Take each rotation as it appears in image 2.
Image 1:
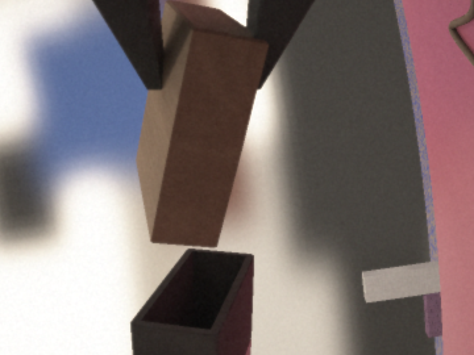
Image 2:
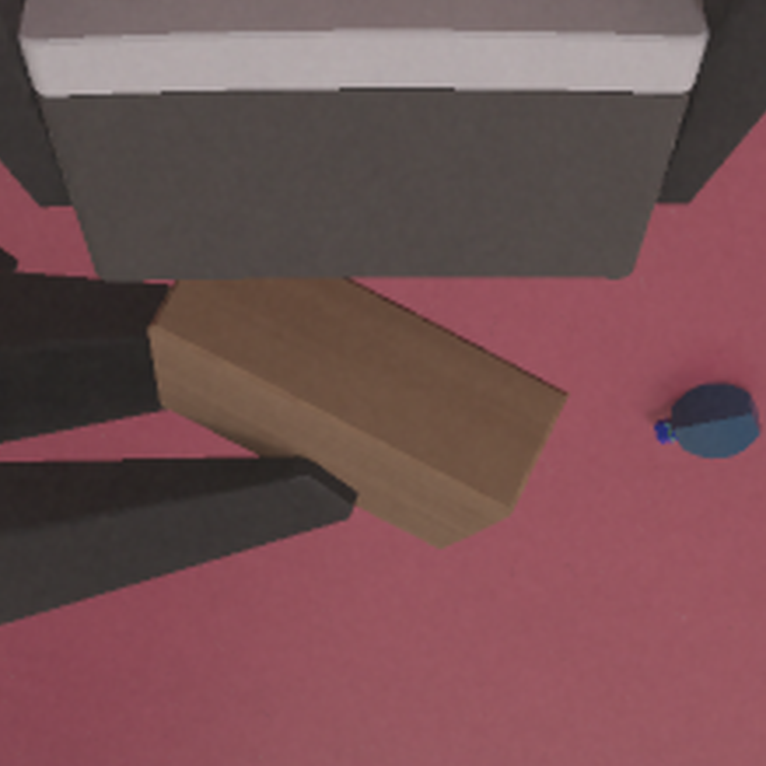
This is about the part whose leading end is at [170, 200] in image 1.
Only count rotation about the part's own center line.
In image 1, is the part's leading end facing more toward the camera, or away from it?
away

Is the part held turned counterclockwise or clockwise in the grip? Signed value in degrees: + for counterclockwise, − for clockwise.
-11

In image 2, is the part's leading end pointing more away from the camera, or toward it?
toward
